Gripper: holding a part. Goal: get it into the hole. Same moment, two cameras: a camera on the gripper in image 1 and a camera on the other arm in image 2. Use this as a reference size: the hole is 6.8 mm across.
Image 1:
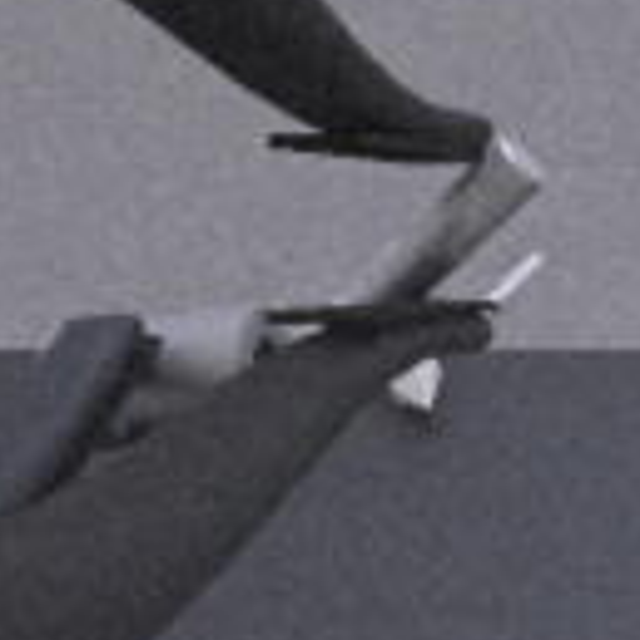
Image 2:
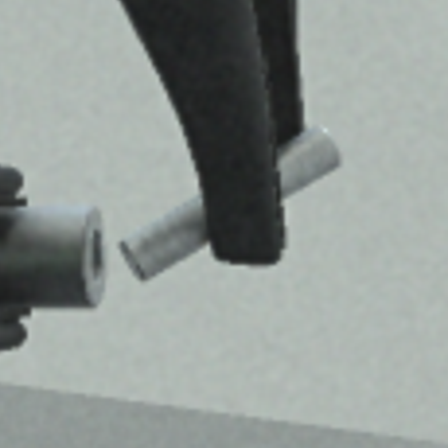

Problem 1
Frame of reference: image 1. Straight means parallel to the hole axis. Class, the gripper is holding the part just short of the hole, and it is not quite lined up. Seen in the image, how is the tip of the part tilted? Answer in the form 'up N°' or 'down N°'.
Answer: down 34.5°
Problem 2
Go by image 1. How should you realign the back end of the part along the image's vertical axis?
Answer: Tilt it down
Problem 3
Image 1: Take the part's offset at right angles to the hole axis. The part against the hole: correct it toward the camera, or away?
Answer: toward the camera
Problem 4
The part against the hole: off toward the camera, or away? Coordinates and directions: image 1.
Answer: away
